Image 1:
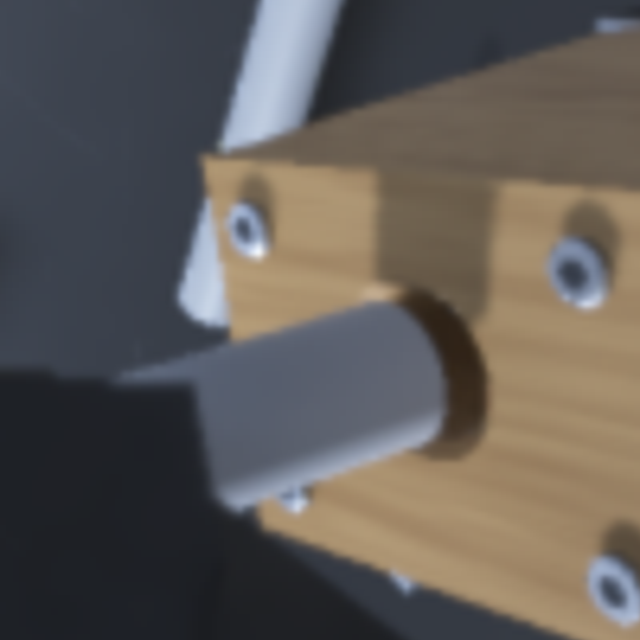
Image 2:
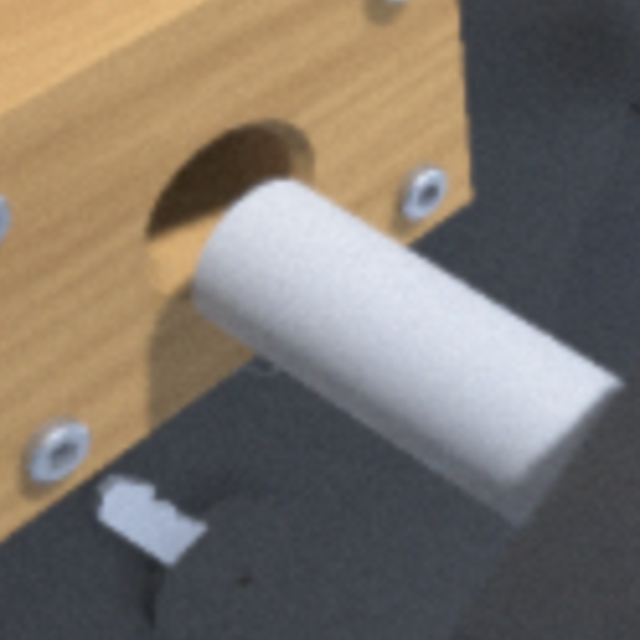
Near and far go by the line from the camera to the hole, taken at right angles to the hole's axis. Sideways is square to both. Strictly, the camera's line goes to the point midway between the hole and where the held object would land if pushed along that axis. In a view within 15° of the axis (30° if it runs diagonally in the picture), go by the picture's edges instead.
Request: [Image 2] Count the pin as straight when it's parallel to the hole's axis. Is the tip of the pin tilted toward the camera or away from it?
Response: toward

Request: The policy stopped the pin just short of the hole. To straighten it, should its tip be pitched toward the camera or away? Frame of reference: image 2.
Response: Its tip should be pitched away from the camera.

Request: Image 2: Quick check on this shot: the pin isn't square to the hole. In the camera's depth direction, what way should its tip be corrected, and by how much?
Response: Away from the camera, 4°

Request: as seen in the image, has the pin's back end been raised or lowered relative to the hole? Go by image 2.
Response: it's been raised.

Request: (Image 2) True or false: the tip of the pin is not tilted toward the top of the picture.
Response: True

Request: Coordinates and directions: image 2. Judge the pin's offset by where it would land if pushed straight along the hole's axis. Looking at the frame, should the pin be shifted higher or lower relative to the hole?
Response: Higher

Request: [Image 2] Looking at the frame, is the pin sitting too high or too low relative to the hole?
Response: Too low

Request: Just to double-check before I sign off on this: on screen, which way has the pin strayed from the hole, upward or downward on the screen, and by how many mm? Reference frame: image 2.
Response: Downward, 1.2 mm
